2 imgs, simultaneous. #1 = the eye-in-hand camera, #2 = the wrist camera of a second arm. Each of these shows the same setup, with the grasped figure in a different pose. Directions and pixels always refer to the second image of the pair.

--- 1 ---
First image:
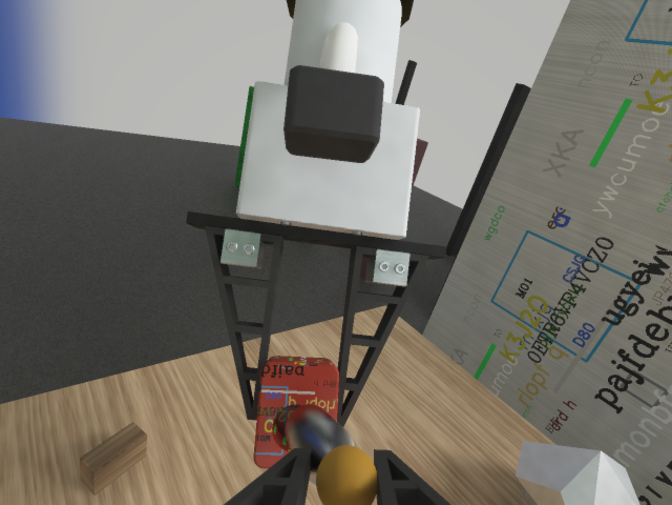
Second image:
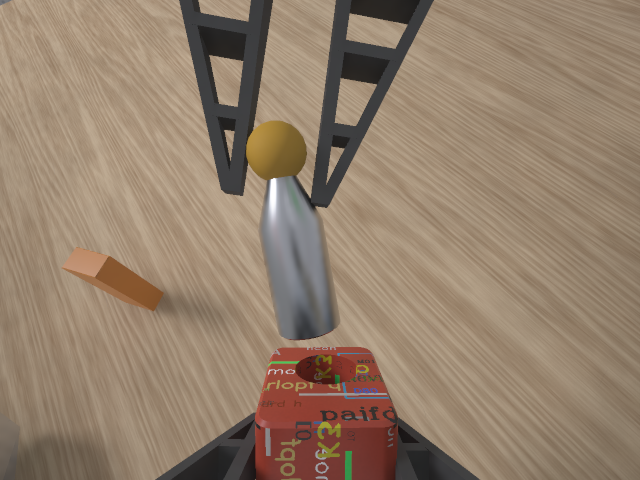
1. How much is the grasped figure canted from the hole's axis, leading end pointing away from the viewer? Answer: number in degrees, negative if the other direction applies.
+1
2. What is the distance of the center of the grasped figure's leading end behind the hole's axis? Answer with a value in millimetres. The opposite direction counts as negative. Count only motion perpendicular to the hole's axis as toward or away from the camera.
-4.3
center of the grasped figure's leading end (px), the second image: (309, 327)
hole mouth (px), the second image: (326, 368)
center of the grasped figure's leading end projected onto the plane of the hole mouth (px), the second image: (309, 374)

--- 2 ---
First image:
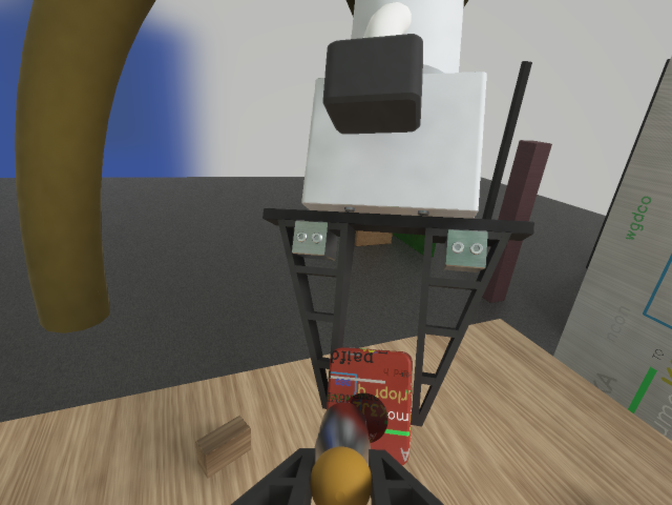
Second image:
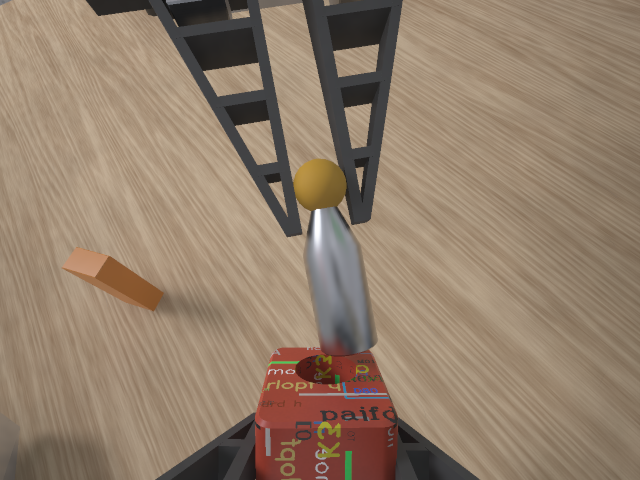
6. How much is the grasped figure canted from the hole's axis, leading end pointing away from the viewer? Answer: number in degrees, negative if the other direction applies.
-3
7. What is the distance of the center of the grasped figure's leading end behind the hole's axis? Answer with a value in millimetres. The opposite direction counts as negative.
+3.6
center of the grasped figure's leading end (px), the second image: (349, 344)
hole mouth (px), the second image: (326, 368)
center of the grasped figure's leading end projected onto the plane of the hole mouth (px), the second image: (348, 363)

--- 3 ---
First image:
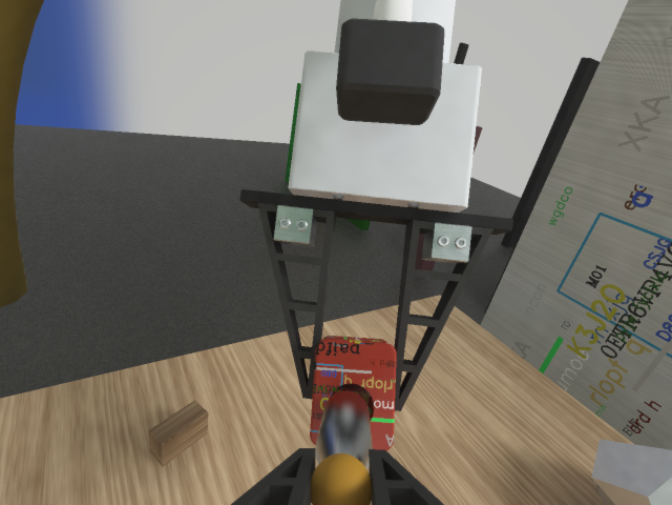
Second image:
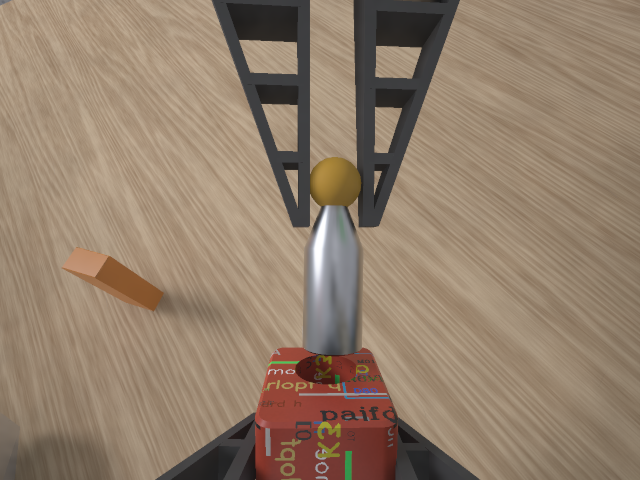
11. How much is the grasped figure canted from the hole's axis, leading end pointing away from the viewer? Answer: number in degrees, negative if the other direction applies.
-7
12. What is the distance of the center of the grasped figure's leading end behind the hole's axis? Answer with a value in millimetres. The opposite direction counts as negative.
+1.0
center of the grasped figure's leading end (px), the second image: (332, 347)
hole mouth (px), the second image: (326, 368)
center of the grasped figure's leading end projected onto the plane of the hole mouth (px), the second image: (331, 366)

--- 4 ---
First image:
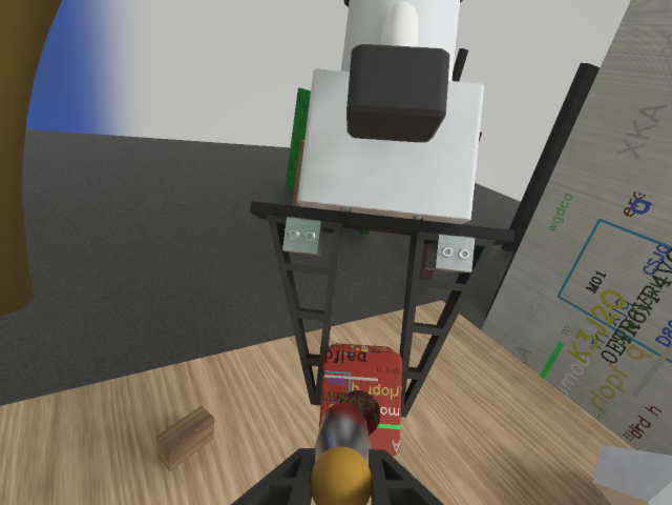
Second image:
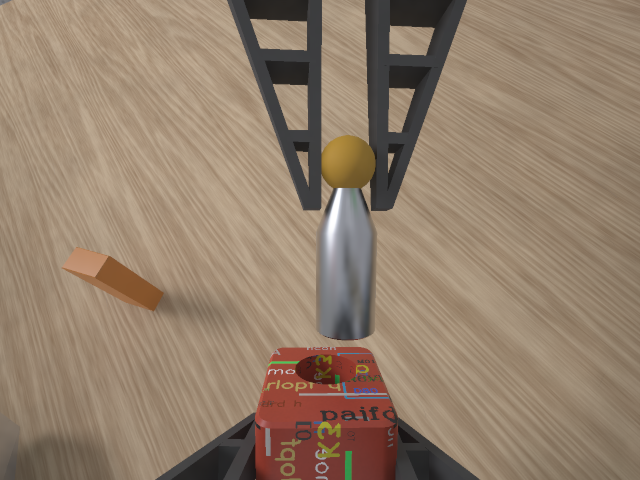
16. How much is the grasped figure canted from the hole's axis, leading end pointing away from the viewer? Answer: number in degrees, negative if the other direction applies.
0
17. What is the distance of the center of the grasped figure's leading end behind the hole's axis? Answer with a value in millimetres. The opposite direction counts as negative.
+2.7
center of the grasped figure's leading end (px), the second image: (345, 329)
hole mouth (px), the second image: (326, 368)
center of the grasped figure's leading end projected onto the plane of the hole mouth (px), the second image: (344, 364)

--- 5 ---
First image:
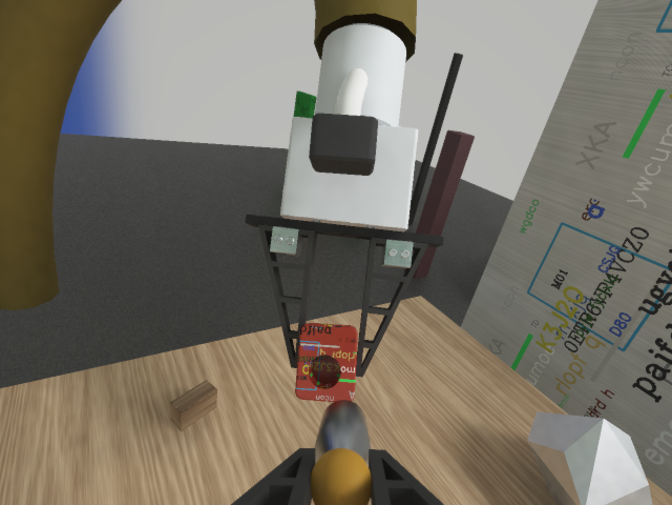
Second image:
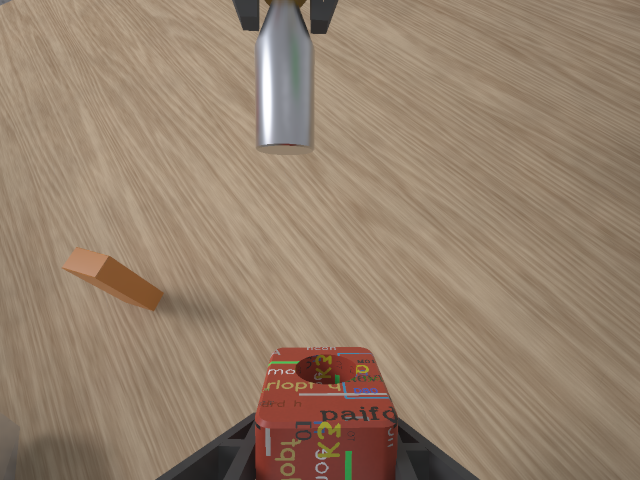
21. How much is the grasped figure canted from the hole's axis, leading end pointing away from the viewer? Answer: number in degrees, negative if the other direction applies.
-2
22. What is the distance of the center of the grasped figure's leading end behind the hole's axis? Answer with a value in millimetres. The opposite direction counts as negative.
+10.3
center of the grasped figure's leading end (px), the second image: (285, 150)
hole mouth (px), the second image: (326, 368)
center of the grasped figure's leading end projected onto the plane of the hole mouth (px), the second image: (286, 354)

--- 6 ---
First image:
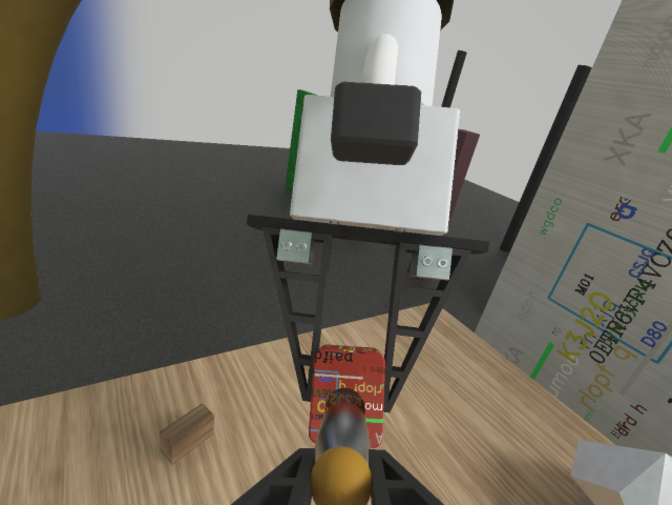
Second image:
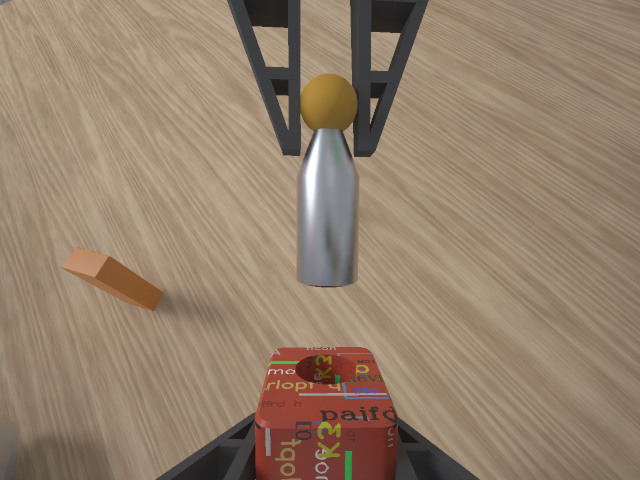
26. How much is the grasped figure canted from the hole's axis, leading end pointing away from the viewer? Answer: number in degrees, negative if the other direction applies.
0
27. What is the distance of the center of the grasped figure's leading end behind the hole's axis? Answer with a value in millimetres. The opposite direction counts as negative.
0.0
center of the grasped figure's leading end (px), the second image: (327, 280)
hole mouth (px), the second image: (326, 368)
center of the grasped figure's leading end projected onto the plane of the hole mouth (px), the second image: (326, 368)
